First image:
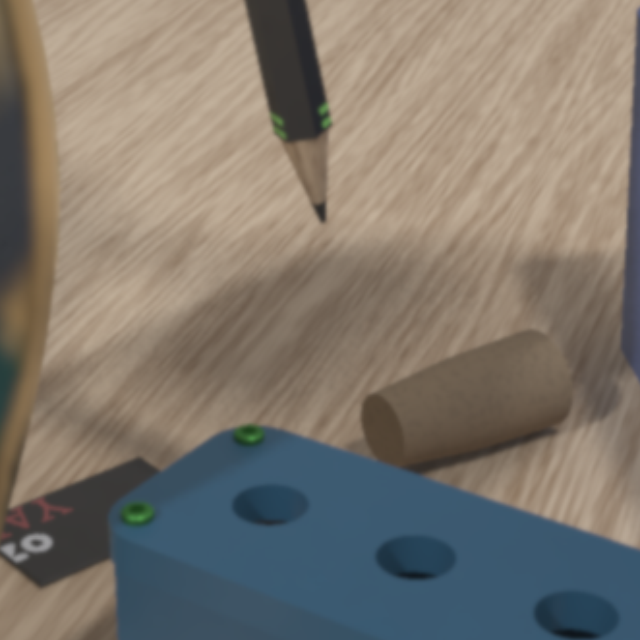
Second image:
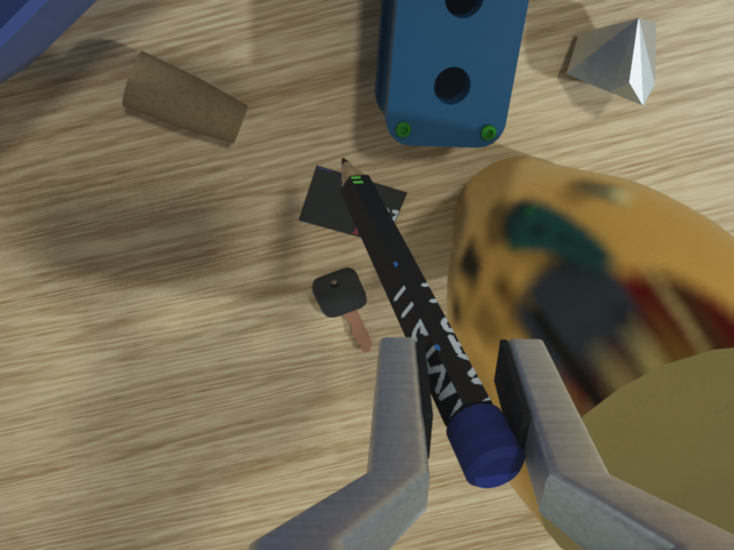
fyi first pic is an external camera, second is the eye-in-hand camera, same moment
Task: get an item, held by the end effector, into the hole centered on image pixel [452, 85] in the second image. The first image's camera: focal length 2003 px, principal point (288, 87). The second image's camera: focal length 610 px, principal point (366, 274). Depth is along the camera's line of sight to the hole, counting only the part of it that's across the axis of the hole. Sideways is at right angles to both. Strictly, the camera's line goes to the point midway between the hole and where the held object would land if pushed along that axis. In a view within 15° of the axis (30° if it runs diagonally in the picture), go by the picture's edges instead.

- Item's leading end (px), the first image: (323, 222)
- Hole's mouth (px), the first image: (270, 504)
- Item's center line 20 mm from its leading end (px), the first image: (299, 112)
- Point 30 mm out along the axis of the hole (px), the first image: (267, 323)
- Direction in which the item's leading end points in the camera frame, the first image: [0.20, 0.90, 0.40]
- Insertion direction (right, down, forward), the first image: [0.01, 0.94, 0.33]
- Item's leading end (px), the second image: (343, 159)
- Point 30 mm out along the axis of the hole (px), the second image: (476, 113)
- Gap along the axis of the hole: 29.8 mm
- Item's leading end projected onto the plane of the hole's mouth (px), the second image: (337, 126)
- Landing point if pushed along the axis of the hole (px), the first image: (324, 386)
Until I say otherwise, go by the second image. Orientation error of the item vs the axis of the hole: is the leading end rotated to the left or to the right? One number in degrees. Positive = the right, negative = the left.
-5
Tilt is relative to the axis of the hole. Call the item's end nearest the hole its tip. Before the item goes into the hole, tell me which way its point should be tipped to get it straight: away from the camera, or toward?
Away
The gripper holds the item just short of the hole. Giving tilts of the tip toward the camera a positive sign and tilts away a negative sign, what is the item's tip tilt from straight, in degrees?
+10°
